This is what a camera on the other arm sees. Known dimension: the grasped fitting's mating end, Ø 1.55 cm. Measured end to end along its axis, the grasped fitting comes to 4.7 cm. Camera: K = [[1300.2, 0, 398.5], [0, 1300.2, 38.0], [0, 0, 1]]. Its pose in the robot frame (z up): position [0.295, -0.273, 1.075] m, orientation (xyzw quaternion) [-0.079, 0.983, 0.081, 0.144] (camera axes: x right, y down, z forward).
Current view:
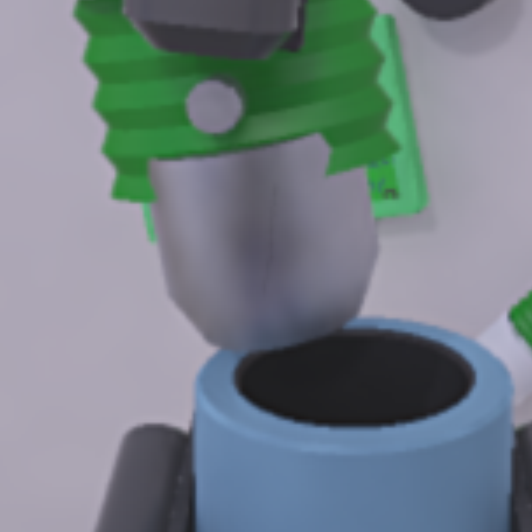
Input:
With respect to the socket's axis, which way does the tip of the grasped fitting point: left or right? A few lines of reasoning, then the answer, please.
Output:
Tip at (283, 318)
10 mm back along its center line: (258, 186)
If it were straight, that would be at (283, 185)
The difference has a component of 26.0 px left
At about 14.08 px/mm, that's 26.0 / 14.08 = 1.8 mm
Its back end leans asin(1.8 / 10) = 10° that way, so its tip points right
Answer: right
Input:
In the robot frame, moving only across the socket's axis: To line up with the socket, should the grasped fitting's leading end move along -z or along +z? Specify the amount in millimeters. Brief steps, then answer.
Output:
Move right ≈ 5.2 mm, along [-0.93, -0.11, -0.35]
Move to the far side ≈ -0.9 mm, along [0.35, 0.03, -0.94]
z: 5.2 × -0.35 + -0.9 × -0.94 = -1.0 mm
Answer: -z, 1.0 mm
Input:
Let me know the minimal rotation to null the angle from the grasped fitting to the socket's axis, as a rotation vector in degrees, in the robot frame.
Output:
[2, 0, -11]
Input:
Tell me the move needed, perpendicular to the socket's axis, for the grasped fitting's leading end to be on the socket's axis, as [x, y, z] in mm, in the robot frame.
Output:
[-5.1, -0.6, -1.0]
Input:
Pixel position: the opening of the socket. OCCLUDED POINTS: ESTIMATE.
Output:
(354, 373)
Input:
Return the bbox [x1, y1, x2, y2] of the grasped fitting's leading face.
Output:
[204, 289, 362, 351]
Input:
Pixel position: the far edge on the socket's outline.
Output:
(352, 329)
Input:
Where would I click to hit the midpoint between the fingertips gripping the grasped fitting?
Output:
(253, 16)
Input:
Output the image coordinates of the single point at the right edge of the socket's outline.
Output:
(468, 372)
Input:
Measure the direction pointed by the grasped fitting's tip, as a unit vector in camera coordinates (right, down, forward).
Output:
[0.17, 0.98, 0.14]
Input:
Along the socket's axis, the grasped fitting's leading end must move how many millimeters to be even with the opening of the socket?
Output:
3.9 mm
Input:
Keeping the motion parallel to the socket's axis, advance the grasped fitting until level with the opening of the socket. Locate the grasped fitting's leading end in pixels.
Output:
(283, 369)
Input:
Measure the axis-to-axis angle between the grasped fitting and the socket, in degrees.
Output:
11 degrees
